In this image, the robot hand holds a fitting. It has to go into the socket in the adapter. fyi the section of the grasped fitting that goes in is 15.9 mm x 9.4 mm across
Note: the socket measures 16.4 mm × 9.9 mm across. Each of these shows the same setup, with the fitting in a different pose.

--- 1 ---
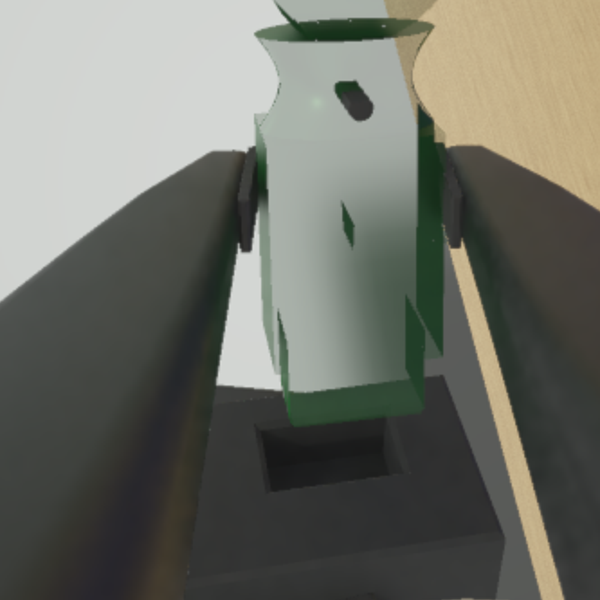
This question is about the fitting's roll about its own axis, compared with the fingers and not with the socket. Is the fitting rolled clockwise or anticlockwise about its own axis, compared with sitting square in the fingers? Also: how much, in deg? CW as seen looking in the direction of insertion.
Anticlockwise, 9.2°
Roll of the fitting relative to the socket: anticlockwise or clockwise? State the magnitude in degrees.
Clockwise, 0.8°
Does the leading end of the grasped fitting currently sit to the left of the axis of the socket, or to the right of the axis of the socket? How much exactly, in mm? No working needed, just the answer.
Right, 2.3 mm
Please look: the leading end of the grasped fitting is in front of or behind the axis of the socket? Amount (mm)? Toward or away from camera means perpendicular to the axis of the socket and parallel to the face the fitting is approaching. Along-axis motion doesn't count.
Behind, 0.4 mm
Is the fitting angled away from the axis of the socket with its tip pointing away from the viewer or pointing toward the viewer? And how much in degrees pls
Toward, 14.6°
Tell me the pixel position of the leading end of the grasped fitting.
(350, 400)
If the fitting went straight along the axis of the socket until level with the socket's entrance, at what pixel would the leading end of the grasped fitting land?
(349, 445)
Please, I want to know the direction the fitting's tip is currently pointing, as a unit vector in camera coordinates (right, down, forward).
[0.02, 0.94, 0.35]

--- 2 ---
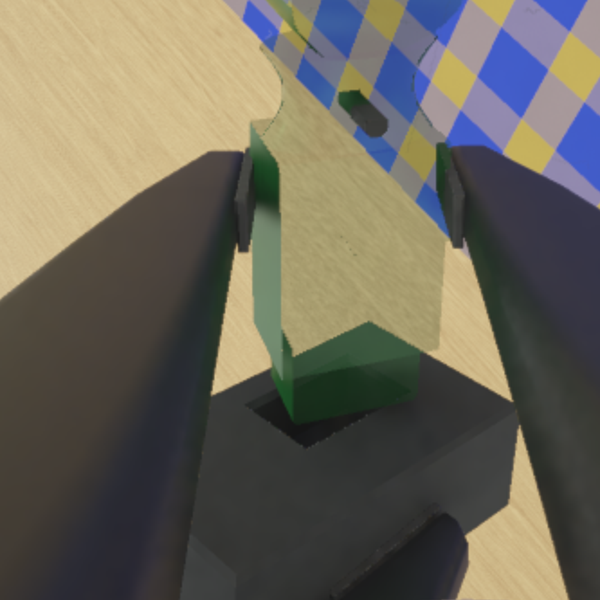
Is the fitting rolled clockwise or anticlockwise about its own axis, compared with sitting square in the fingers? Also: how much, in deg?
Anticlockwise, 18.1°
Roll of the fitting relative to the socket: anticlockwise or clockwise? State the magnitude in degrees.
Clockwise, 24.5°
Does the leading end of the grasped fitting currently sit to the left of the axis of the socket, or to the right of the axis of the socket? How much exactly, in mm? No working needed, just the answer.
Right, 1.7 mm
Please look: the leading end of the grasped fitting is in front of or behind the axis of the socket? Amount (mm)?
Behind, 0.4 mm
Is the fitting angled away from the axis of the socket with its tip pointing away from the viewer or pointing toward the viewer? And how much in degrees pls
Away, 2.9°
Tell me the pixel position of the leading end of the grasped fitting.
(343, 390)
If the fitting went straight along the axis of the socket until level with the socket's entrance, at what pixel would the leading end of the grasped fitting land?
(342, 396)
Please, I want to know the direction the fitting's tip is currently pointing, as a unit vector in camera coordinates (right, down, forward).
[-0.01, 0.89, 0.45]

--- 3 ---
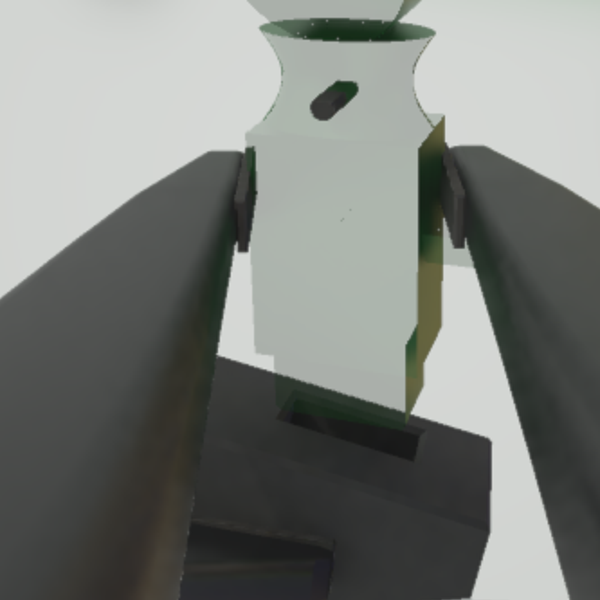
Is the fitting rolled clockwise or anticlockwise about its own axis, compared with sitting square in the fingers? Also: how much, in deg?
Clockwise, 19.0°
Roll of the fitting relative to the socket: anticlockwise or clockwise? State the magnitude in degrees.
Clockwise, 7.9°
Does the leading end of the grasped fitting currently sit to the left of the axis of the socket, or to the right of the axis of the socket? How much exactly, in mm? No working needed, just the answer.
Left, 1.1 mm
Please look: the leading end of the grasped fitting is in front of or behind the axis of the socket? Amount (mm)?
In front, 1.6 mm
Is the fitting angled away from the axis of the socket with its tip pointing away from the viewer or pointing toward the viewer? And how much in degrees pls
Away, 13.3°
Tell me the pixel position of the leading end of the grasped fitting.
(351, 400)
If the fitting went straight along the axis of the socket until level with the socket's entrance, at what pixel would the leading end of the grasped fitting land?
(343, 427)
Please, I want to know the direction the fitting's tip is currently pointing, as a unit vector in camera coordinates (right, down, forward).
[0.02, 0.94, 0.35]

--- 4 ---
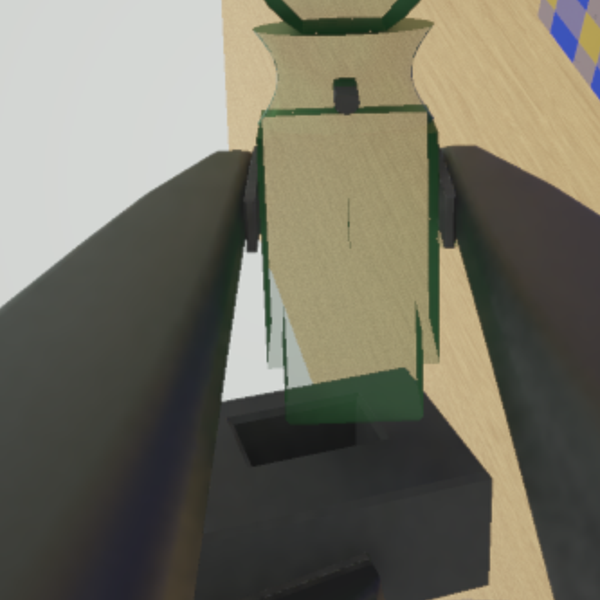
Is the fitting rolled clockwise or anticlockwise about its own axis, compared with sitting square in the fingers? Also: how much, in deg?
Anticlockwise, 0.2°
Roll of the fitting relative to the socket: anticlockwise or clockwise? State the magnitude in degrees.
Clockwise, 17.4°
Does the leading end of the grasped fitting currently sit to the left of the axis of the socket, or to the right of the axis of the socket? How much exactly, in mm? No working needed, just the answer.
Right, 5.8 mm
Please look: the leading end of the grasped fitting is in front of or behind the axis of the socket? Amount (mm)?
In front, 3.3 mm
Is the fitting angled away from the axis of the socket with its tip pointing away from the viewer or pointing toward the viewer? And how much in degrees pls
Toward, 2.0°
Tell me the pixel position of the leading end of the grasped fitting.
(353, 403)
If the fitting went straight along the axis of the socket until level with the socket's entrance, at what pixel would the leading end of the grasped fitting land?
(354, 441)
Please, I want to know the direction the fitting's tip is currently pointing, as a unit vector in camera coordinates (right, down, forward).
[0.03, 0.95, 0.31]

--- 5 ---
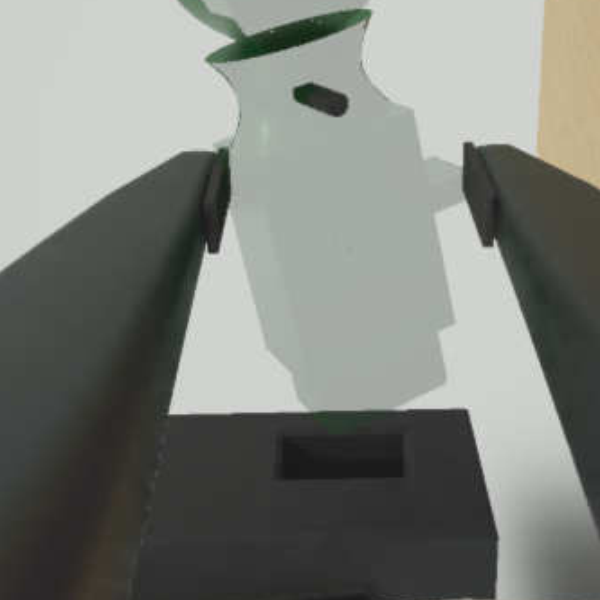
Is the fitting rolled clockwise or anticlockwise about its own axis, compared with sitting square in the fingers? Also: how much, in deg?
Anticlockwise, 26.5°
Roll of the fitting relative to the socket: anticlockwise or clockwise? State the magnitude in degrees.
Anticlockwise, 26.4°
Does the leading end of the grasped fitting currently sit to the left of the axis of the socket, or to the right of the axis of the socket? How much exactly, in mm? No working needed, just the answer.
Right, 3.8 mm
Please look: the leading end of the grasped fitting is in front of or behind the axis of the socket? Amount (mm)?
In front, 5.3 mm
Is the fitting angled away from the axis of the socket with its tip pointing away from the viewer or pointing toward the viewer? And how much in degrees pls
Away, 1.1°
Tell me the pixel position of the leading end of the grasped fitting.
(373, 394)
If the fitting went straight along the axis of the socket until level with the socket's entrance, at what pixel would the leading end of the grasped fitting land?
(373, 477)
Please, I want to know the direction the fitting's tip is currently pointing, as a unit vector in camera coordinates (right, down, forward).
[0.21, 0.91, 0.35]

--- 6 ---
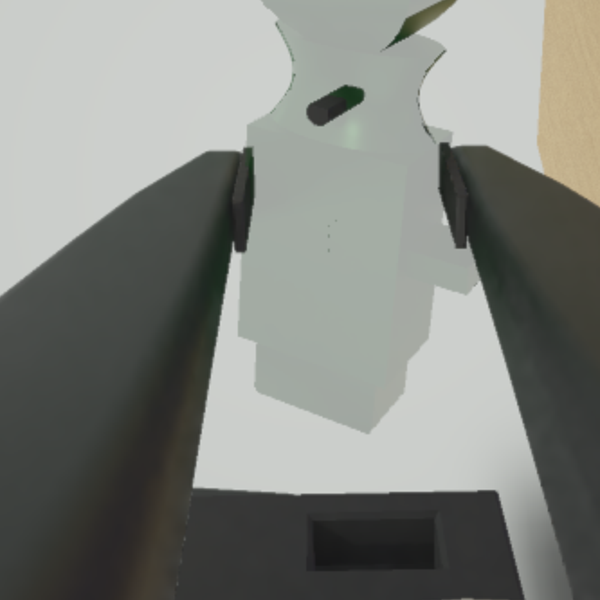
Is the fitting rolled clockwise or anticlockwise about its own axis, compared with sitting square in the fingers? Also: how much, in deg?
Clockwise, 28.5°
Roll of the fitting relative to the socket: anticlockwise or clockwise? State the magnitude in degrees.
Clockwise, 28.4°
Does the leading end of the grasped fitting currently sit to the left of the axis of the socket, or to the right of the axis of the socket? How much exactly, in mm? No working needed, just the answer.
Left, 5.6 mm
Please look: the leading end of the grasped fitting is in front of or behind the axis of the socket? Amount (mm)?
In front, 0.4 mm
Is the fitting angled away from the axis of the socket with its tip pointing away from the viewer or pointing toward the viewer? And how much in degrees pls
Away, 2.9°
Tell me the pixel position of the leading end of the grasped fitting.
(329, 394)
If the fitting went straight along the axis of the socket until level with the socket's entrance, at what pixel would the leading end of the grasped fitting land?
(332, 541)
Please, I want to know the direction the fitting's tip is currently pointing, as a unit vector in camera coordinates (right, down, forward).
[-0.07, 0.91, 0.40]

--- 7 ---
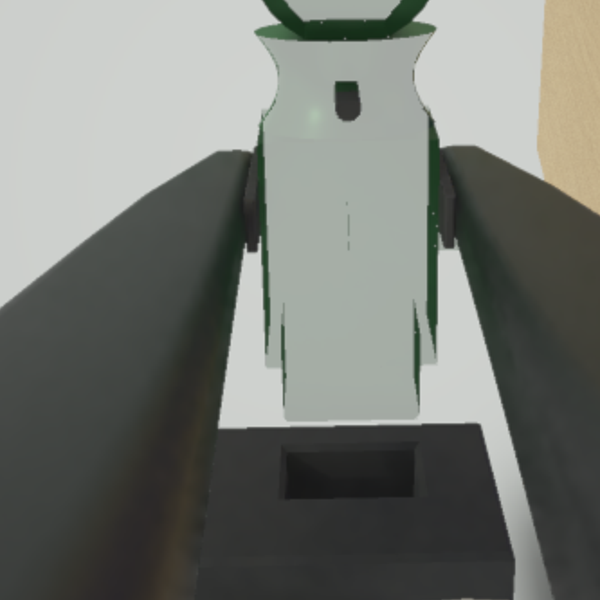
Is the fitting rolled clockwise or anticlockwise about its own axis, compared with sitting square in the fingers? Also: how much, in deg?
0.0°
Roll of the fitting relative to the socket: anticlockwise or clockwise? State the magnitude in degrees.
0.0°
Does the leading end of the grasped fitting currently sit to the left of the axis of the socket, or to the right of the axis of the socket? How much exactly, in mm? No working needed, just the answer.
0.0 mm
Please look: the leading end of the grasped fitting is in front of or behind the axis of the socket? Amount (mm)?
0.0 mm
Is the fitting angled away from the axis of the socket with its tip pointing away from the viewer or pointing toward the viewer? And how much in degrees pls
0.0°
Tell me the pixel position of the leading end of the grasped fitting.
(350, 400)
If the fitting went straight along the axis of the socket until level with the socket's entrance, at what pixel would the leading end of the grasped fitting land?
(351, 469)
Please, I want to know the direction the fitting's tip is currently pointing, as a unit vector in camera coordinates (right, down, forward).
[0.02, 0.94, 0.35]

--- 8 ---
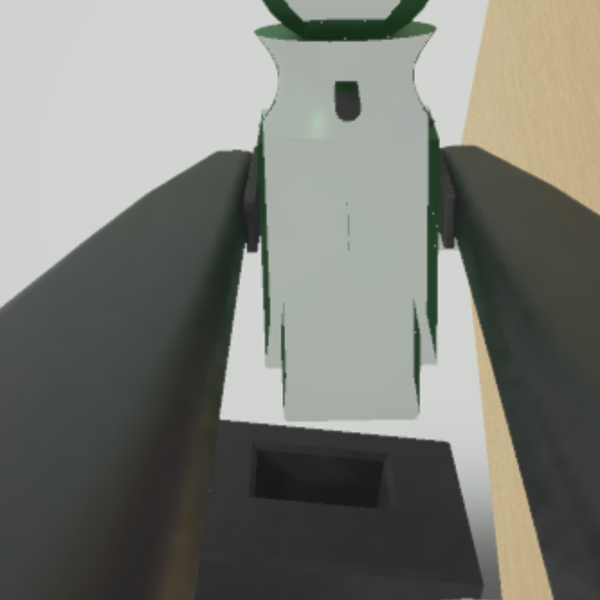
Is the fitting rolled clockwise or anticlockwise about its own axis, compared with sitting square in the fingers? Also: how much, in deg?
0.0°
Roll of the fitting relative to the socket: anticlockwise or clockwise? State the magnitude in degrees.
Clockwise, 1.5°
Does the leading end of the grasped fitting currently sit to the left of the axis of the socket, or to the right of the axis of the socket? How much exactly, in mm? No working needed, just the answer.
Right, 1.9 mm
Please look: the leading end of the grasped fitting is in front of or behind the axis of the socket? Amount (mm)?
Behind, 1.5 mm
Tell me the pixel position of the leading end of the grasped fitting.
(350, 400)
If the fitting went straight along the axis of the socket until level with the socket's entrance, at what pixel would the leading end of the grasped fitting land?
(339, 470)
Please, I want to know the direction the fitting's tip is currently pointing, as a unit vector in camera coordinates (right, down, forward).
[0.02, 0.94, 0.35]
